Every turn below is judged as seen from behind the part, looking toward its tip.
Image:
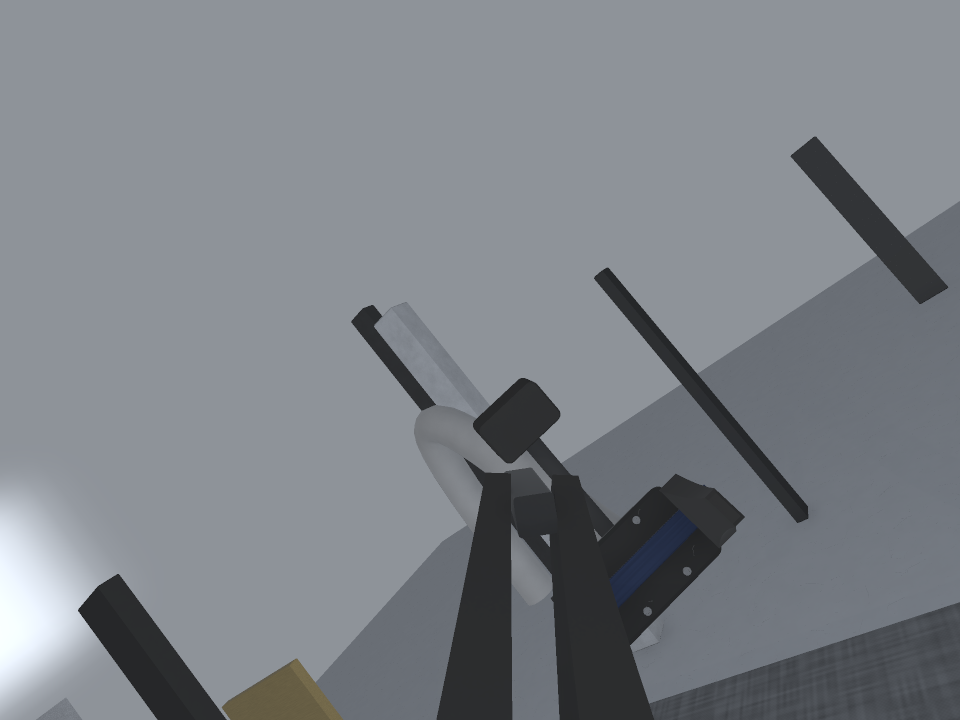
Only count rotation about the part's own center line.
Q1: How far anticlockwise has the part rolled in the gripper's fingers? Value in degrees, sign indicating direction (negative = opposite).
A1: +10.1

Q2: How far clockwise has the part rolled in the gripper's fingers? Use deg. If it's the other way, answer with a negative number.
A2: -10.1
